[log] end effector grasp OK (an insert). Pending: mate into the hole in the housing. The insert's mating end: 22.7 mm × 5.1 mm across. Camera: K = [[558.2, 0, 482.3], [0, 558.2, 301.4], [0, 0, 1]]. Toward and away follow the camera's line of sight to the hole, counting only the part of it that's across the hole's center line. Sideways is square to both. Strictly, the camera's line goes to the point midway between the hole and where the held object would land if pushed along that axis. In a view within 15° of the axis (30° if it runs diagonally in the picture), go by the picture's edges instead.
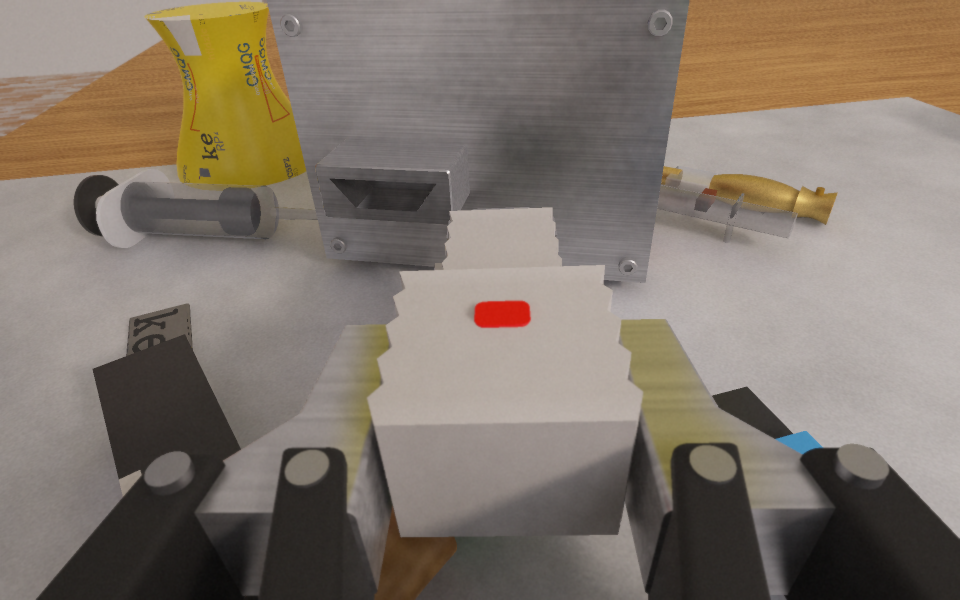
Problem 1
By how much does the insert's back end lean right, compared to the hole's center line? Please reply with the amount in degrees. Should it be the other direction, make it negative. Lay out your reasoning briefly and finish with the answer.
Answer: Leading end at (501, 213)
50 mm back along its center line: (504, 359)
If it were straight, that would be at (445, 354)
The difference has a component of 50.0 px right
At about 6.24 px/mm, that's 50.0 / 6.24 = 8.0 mm
Its back end leans asin(8.0 / 50) = 9° that way, so its leading end points left
=> +9

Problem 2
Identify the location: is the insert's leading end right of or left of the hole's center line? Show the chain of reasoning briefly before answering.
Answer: Leading end at (501, 213), hole at (384, 195)
Gap along the axis ≈ 6.7 mm
Pushed straight in, it lands at (506, 200)
Its miss has a component of 107.1 px right
Scale that way ≈ 4.15 px/mm
Offset = 107.1 / 4.15 = 25.8 mm
=> right

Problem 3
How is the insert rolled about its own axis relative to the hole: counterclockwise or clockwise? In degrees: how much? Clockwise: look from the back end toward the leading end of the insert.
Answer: counterclockwise, 1°

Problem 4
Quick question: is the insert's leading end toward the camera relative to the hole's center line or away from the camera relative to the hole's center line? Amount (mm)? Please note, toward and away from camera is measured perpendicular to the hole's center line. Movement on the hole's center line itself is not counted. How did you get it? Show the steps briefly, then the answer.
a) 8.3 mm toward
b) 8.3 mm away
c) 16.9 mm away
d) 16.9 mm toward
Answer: Leading end at (501, 213), hole at (384, 195)
Gap along the axis ≈ 6.7 mm
Pushed straight in, it lands at (506, 200)
Its miss has a component of 60.7 px toward the camera
Scale that way ≈ 3.59 px/mm
Offset = 60.7 / 3.59 = 16.9 mm
=> d

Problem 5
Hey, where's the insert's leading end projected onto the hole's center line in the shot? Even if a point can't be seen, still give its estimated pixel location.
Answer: (374, 207)
